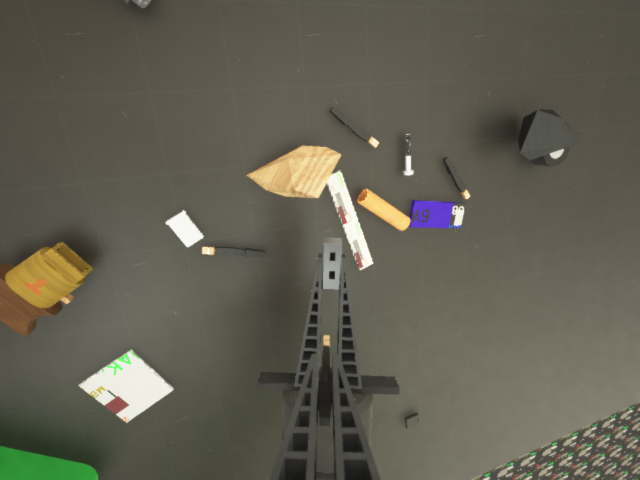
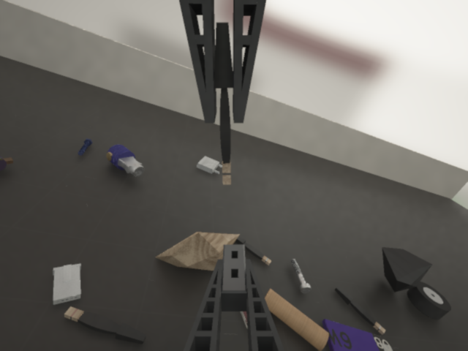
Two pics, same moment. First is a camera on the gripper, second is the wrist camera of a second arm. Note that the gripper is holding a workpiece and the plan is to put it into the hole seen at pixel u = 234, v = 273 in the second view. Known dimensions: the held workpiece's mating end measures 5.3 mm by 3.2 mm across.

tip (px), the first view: [326, 339]
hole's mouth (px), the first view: [332, 275]
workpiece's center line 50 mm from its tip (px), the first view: [324, 413]
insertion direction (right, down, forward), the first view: [0.02, -0.27, 0.96]
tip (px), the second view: [226, 181]
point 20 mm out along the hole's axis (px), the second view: [234, 246]
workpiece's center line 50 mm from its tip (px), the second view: [222, 38]
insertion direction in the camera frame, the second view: [0.00, 0.90, 0.44]
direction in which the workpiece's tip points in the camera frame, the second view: [0.01, 0.89, 0.45]
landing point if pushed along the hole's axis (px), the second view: [228, 290]
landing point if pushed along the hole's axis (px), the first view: [327, 289]
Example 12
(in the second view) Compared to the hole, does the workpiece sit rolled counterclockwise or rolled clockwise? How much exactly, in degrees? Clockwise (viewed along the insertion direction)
Unclear from this view: probably between 20° clockwise and 11° counterclockwise. A closer look or another angle would help.
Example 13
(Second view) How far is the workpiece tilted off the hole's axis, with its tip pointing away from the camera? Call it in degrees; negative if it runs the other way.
1
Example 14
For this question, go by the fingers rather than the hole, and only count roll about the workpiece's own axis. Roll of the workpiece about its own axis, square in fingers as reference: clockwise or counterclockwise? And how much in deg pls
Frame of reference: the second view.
Can't tell exactly from this view: probably between 19° clockwise and 12° counterclockwise. A closer look or another angle would help.
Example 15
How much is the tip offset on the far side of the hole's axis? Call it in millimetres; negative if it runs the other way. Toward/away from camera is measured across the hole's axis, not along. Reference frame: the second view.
-11.1
